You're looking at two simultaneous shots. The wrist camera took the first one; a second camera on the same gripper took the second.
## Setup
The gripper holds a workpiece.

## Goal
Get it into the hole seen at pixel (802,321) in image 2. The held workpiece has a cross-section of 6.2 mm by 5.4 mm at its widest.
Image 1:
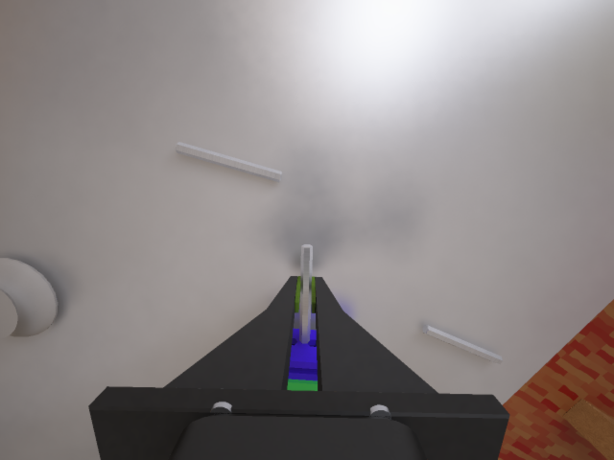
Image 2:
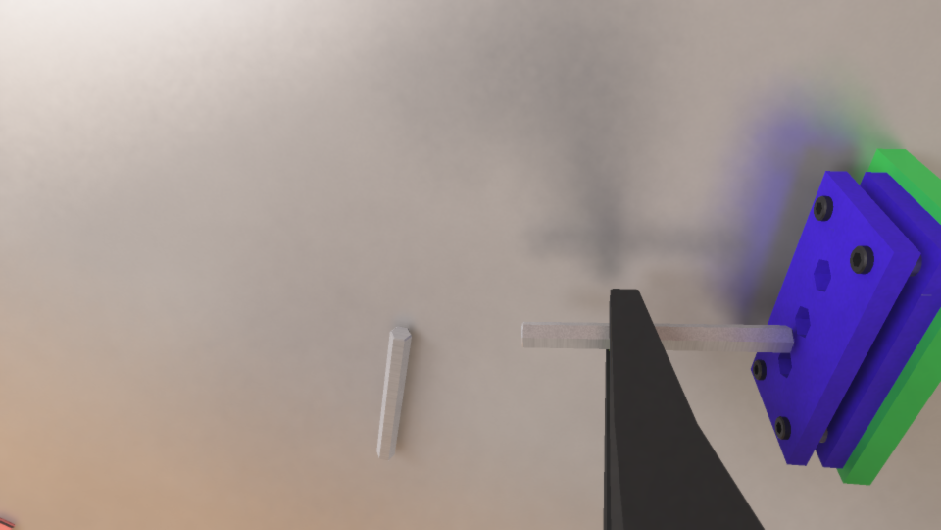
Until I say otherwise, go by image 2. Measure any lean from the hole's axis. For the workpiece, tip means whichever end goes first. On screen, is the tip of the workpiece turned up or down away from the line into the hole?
up
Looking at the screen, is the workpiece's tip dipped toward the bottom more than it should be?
No
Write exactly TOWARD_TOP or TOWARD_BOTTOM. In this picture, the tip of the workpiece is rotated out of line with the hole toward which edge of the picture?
TOWARD_TOP
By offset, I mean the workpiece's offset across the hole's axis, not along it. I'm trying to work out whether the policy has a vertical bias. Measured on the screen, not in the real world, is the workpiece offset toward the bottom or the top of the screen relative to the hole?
Bottom
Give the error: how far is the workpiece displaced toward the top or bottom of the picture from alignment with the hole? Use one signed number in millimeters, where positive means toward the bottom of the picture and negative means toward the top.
+4 mm
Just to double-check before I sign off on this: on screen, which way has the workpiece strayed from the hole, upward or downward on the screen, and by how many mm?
Downward, 4 mm
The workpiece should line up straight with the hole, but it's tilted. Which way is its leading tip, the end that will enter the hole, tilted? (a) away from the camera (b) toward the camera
b
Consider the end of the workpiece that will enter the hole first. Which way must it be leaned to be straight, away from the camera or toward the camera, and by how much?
Away from the camera, 2°
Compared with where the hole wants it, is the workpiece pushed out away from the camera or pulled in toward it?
Pushed out
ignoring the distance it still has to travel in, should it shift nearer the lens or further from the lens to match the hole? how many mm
nearer the lens, 3 mm
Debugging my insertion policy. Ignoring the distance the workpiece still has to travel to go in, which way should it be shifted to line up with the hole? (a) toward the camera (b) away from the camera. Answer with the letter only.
a
